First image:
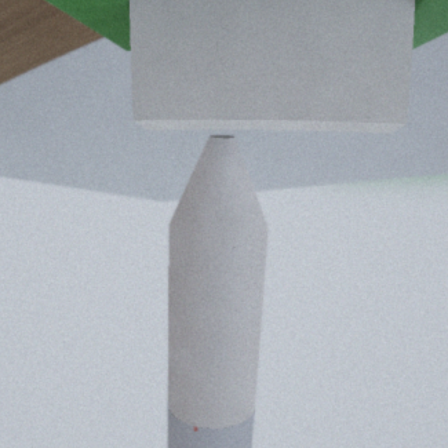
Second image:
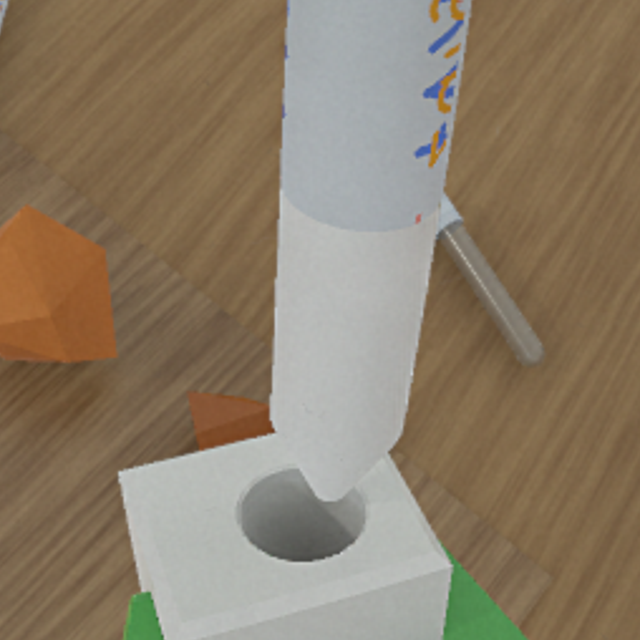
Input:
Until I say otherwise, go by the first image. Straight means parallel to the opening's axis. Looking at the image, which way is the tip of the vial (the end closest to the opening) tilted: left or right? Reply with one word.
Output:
right

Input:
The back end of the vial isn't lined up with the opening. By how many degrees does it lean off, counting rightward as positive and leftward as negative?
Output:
-2°

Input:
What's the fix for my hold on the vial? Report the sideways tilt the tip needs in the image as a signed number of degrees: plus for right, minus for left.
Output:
-2°

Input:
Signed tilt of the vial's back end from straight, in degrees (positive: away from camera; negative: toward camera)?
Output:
-6°

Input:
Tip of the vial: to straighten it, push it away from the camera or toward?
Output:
Toward

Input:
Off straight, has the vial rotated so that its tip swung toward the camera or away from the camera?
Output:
Away from the camera

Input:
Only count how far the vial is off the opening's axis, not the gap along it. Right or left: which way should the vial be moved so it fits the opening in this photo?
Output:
right

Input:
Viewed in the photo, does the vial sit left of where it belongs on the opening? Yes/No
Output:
Yes

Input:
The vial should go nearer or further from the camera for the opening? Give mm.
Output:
Further, 0.9 mm.
